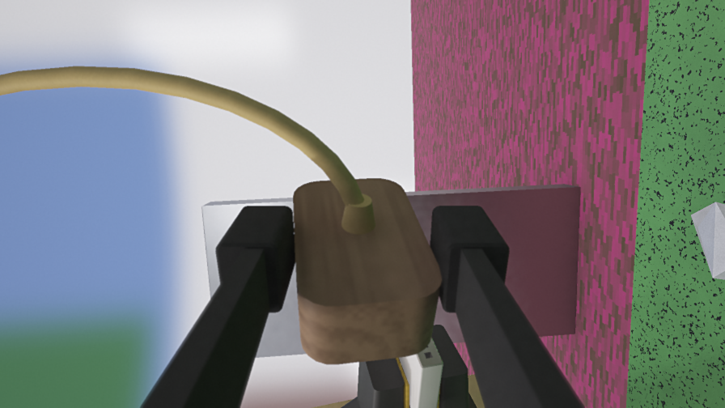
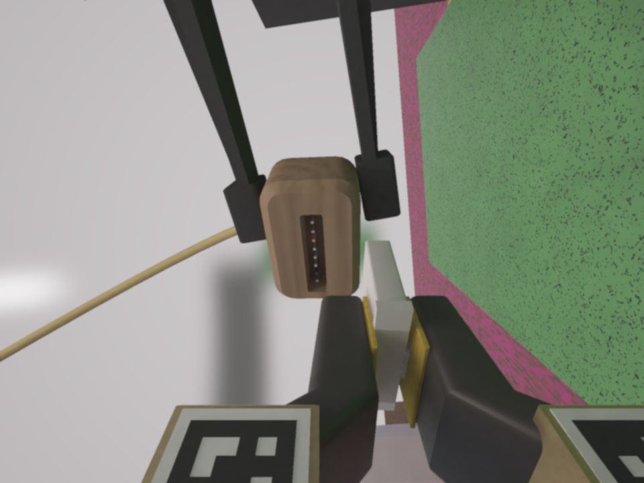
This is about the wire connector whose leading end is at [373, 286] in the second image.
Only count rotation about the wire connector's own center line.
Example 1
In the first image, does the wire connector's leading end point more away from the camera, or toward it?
Toward

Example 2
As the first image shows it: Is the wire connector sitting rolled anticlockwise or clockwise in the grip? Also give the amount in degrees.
0°
